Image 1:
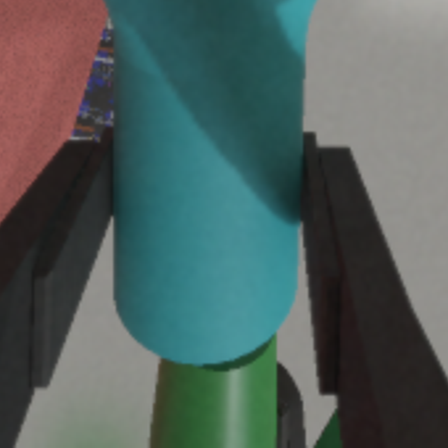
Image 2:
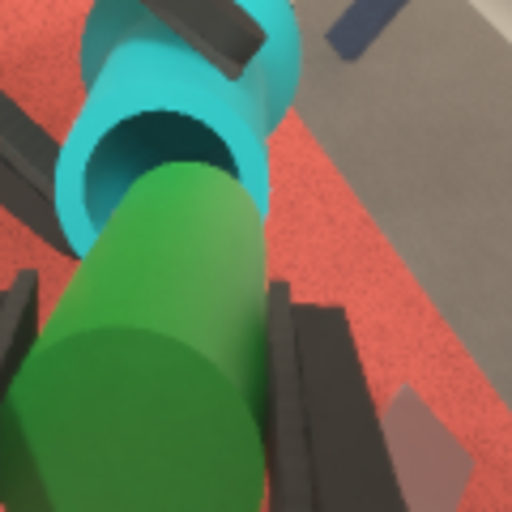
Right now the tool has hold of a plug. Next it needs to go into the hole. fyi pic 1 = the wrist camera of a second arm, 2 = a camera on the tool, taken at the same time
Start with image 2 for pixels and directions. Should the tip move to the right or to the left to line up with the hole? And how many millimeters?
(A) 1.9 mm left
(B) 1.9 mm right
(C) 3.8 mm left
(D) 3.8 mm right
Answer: C
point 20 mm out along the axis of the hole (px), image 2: [142, 282]
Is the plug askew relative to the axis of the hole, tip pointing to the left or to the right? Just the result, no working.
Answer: right
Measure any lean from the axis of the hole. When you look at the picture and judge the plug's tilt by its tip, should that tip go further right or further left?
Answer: The tip should go further left.
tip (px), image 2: [189, 238]
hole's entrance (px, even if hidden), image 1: [206, 270]
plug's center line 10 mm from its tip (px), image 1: [216, 384]
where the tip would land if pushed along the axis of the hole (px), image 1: [222, 250]
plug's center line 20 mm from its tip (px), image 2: [157, 354]
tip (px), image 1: [221, 316]
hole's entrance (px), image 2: [161, 189]
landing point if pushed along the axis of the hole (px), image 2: [194, 195]
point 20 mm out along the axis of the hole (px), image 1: [204, 405]
